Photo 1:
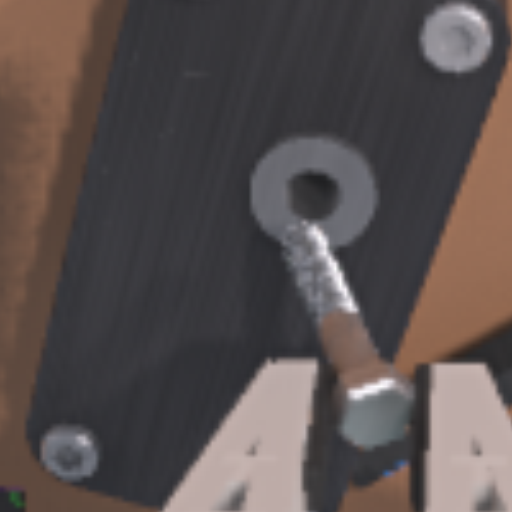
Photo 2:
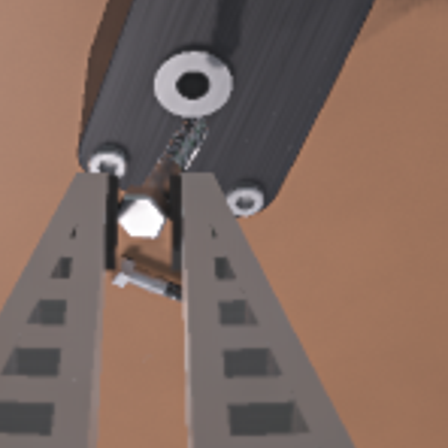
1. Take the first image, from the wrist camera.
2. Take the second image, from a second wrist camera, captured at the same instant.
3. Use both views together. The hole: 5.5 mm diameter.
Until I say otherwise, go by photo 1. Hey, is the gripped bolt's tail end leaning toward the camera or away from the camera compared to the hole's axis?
Away
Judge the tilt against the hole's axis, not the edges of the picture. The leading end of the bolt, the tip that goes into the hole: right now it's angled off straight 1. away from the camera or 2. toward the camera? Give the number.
2
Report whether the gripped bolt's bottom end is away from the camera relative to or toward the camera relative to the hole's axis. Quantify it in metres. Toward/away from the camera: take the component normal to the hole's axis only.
Toward, 0.0008 m
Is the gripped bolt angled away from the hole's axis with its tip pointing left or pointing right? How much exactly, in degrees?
Left, 19 deg
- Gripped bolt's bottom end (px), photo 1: (302, 240)
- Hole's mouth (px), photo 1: (312, 195)
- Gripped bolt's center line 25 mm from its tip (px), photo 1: (378, 418)
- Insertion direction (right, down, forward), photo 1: [0.00, -0.47, 0.88]
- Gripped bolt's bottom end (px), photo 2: (195, 127)
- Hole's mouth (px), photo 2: (193, 85)
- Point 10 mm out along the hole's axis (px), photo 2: (195, 121)
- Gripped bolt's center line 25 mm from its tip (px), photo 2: (139, 218)
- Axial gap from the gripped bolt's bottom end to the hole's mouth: 0.0102 m
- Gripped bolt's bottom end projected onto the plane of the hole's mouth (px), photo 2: (193, 89)
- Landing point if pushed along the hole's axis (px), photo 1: (311, 188)
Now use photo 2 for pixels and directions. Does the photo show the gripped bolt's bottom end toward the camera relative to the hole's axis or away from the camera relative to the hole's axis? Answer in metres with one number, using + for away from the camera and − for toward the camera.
0.0008
